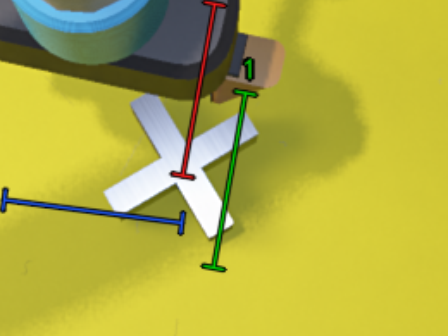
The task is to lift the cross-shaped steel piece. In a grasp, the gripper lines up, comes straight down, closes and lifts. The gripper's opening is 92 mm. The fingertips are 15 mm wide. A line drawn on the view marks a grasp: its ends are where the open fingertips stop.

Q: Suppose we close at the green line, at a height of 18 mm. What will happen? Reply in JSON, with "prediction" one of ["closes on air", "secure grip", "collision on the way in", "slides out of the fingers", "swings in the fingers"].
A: {"prediction": "secure grip"}
